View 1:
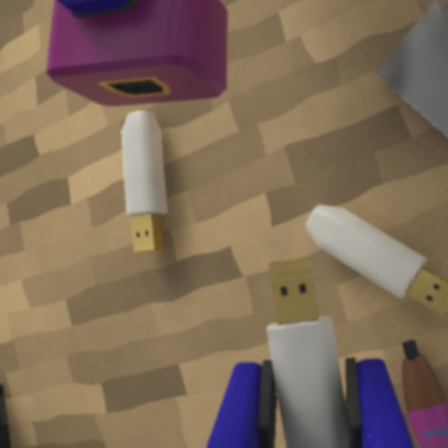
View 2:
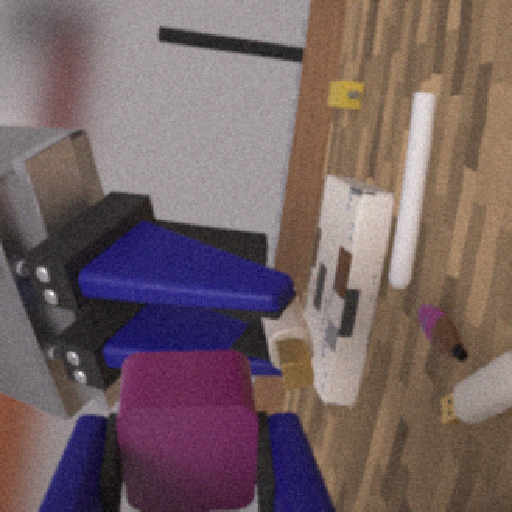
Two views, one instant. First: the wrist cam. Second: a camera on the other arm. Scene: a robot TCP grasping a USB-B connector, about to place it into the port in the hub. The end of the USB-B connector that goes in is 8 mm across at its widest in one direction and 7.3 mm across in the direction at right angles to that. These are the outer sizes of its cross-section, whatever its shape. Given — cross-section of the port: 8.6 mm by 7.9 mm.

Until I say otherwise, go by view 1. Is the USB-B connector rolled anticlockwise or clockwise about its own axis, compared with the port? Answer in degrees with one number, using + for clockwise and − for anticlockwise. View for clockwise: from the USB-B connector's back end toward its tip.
10
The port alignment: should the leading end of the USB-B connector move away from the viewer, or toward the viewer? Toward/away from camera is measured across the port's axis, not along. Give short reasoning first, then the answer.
View 1: tip at (289, 260), port at (138, 87)
View 2: tip at (298, 376), port at (186, 403)
Let g be the gap along the axis, d the offset away from view 1's camera, and s the offset to the right in view 1
s ≈ 27.4 mm
In view 1 it looks 32.1 mm out along the axis: 0.96 g + 0.27 d - 0.04 s = 32.1
In view 2 it looks 26.9 mm across the axis (right is positive): 0.94 d + 0.35 s = 26.9
Solving: g = 29.4 mm, d = 18.4 mm
Answer: toward
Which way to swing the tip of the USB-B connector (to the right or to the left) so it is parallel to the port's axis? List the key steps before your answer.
Tip at (289, 260)
30 mm back along its center line: (313, 409)
If it were straight, that would be at (295, 410)
The difference has a component of 17.3 px to the right
At about 5.17 px/mm, that's 17.3 / 5.17 = 3.3 mm
Its back end leans asin(3.3 / 30) = 6° that way, so its tip points to the left
Answer: right
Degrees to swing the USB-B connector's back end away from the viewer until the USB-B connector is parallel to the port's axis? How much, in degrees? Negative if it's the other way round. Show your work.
If it were straight, the USB-B connector would be seen about 90° from end-on
It's seen about 89° from end-on
Its back end leans 90 - 89 = 1° toward the viewer, so its tip points away from the viewer
Answer: 1
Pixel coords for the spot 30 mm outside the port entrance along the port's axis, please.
(135, 265)
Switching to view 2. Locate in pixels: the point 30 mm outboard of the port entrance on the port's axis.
(184, 313)
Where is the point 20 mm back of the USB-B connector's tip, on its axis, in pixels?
(287, 335)
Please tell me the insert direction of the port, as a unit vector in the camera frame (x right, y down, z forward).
[0.04, 0.30, -0.95]
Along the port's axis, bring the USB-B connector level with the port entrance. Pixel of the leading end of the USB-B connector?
(319, 463)
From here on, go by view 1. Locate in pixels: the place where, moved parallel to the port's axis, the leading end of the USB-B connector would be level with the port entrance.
(285, 114)
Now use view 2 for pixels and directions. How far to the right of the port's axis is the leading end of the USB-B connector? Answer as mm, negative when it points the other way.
24.1
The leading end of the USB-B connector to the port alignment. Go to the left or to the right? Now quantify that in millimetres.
24.1 mm left
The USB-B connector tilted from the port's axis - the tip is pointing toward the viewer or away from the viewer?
toward
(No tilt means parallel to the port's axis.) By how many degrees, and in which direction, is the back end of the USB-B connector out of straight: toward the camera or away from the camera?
7°, away from the camera
